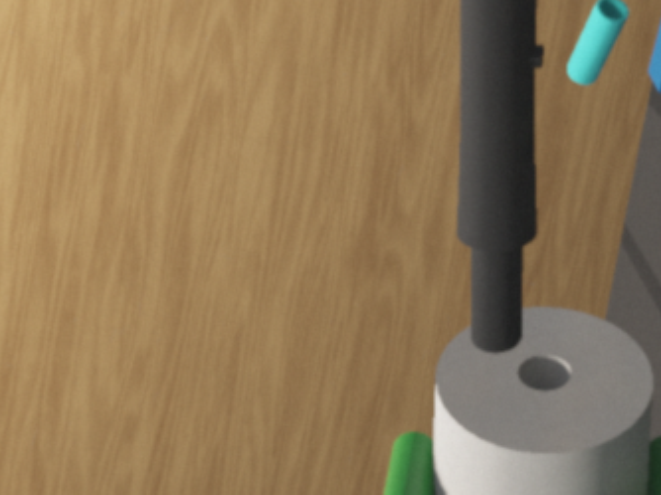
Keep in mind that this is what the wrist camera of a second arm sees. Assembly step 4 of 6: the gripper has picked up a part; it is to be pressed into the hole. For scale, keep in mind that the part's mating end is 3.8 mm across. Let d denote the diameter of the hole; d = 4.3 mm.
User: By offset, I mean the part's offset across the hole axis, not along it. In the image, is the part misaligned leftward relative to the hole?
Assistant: Yes

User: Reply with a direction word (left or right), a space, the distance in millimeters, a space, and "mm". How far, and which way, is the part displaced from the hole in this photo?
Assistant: left 3.8 mm

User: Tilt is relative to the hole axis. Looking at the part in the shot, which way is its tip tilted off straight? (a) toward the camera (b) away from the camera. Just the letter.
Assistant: a

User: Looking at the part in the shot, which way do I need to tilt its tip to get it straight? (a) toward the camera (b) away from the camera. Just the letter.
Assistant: b

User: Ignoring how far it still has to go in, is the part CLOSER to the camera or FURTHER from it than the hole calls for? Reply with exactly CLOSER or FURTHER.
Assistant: CLOSER
